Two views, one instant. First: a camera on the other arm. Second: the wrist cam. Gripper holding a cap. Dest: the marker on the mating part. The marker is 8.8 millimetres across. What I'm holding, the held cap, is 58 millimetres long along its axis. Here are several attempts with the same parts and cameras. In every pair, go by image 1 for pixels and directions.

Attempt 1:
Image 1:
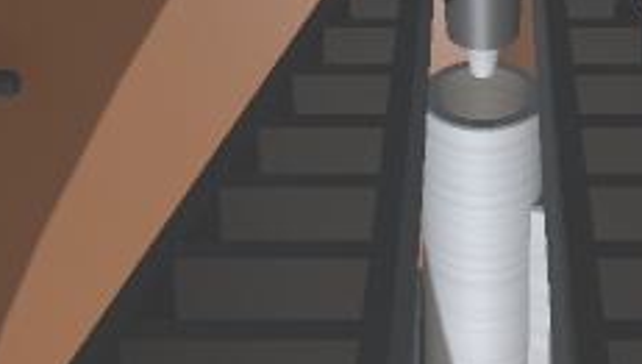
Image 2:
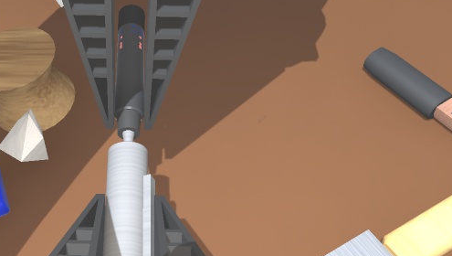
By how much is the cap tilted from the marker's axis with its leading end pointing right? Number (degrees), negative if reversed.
0
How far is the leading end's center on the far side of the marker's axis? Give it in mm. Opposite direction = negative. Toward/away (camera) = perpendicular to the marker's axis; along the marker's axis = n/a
0.0
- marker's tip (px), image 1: [482, 70]
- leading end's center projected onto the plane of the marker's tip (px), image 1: [482, 70]

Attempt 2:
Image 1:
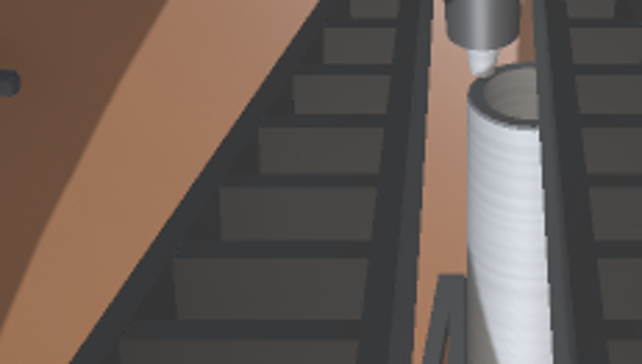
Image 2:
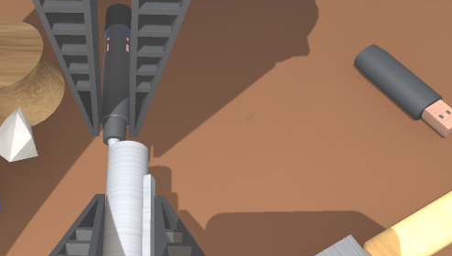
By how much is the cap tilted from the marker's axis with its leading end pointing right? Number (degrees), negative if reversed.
0
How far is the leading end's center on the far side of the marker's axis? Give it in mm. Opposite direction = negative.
-3.3
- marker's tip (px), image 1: [482, 70]
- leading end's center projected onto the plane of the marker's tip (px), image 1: [531, 88]

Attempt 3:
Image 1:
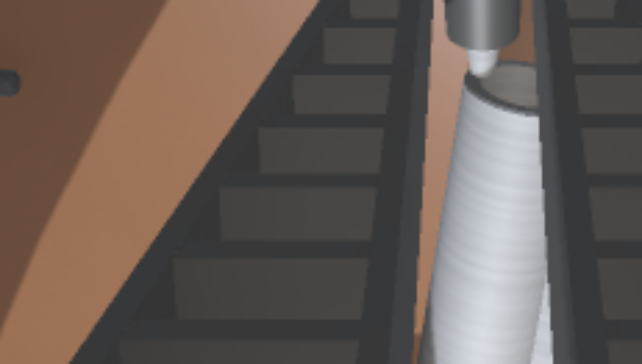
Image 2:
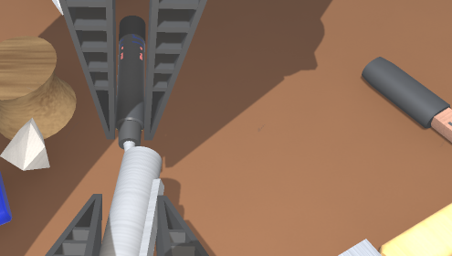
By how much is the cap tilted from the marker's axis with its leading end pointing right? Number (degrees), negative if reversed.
9
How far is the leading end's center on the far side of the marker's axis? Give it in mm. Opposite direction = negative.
-0.5
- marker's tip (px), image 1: [482, 70]
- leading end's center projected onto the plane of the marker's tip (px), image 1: [526, 73]

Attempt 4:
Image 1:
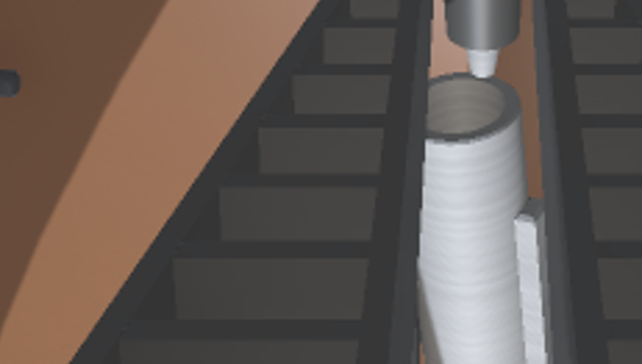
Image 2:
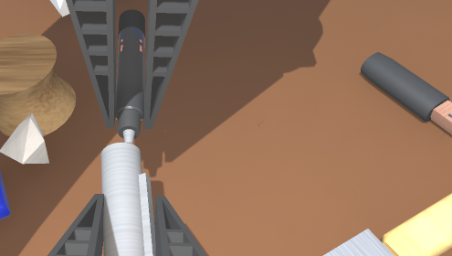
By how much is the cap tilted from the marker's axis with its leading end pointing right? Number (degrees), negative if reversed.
-4
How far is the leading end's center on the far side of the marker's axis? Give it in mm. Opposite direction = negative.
-0.2
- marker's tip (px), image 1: [482, 70]
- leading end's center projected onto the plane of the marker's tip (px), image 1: [458, 71]
